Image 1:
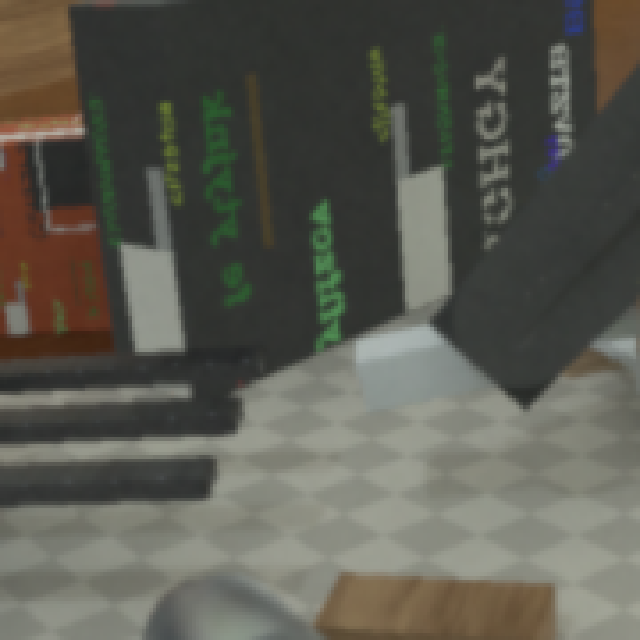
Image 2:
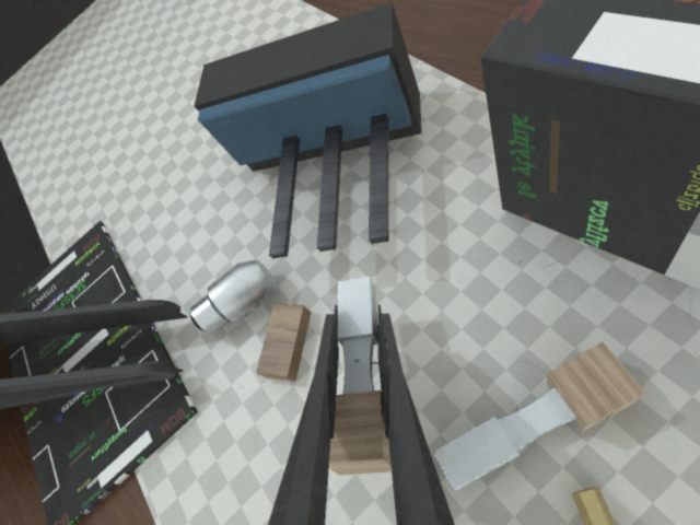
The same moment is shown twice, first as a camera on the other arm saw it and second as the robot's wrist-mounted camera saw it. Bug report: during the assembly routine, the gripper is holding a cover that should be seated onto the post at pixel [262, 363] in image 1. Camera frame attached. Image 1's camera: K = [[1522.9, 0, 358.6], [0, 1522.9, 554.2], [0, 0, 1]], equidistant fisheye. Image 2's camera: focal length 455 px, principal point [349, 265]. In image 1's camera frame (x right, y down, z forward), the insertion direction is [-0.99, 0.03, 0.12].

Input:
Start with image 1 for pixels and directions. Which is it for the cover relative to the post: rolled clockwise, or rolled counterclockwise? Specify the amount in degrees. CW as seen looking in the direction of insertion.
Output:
Clockwise, 4 deg
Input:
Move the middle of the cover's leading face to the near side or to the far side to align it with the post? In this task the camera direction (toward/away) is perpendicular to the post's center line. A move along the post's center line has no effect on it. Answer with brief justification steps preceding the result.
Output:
Image 1: leading end at [361, 376], post at [262, 363]
Image 2: leading end at [357, 285], post at [378, 241]
Let g be the gap along the axis, d the offset away from image 1's camera, and s the offset downward in image 1
s ≈ 2.7 mm
In image 1 it looks 14.9 mm out along the axis: 0.98 g + 0.18 d = 14.9
In image 2 it looks -7.7 mm across the axis (right is positive): 1.0 d - 0.06 s = -7.7
Solving: g = 16.6 mm, d = -7.5 mm
Answer: Far side
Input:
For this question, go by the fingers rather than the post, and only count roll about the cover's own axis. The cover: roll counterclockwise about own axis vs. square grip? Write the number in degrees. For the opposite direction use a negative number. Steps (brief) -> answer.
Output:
Across its leading end, its midline runs from [355, 350] to [368, 402]
Square in the fingers, that would run from [355, 349] to [367, 404]
So it's rolled about 15° counterclockwise
Answer: 15
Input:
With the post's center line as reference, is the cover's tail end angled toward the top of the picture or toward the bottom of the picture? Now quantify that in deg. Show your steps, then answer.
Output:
Leading end at [361, 376]
30 mm back along its center line: [555, 335]
If it were straight, that would be at [559, 369]
The difference has a component of 34.7 px toward the top of the picture
At about 6.62 px/mm, that's 34.7 / 6.62 = 5.2 mm
Its tail end leans asin(5.2 / 30) = 10° that way, so its leading end points toward the bottom of the picture
Answer: Up, 10 deg
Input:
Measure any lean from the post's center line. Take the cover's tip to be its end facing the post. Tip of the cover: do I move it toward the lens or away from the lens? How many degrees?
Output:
Away from the lens, 2°
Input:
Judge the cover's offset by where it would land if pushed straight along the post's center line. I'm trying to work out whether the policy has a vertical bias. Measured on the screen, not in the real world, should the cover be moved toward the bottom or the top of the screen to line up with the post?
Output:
Top
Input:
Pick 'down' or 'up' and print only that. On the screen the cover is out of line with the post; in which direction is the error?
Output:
down
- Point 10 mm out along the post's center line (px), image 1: [325, 360]
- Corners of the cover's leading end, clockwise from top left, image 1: [355, 339], [368, 391], [367, 415], [354, 361]
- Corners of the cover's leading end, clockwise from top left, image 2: [337, 281], [370, 275], [376, 288], [344, 293]
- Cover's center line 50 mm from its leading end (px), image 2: [359, 425]
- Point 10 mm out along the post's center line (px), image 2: [378, 266]
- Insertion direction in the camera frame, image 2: [0.03, -0.90, 0.43]
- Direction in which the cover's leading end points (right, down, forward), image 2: [0.00, -0.81, 0.58]
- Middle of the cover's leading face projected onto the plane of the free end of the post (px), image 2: [358, 244]
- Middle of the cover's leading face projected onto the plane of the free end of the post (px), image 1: [254, 381]
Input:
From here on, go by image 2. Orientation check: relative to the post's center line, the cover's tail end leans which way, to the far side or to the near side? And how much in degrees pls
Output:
Near side, 10 deg
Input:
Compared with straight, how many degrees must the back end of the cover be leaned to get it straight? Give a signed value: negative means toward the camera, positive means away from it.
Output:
+10°
